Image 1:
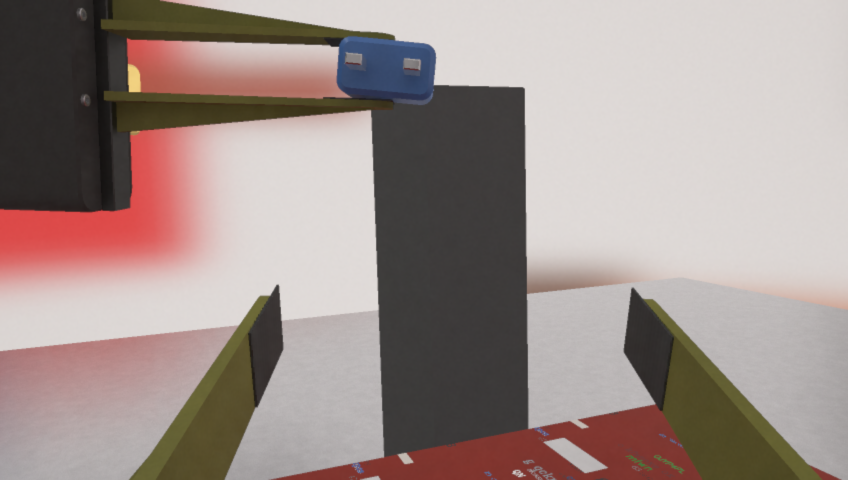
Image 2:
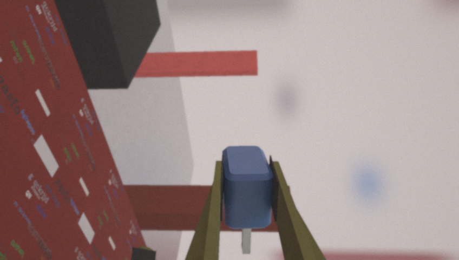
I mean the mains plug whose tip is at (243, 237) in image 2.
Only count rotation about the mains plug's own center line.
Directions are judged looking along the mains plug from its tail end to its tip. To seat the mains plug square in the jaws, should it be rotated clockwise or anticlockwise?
clockwise

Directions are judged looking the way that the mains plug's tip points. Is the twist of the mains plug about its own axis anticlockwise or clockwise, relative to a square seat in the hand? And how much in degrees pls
anticlockwise, 4 deg
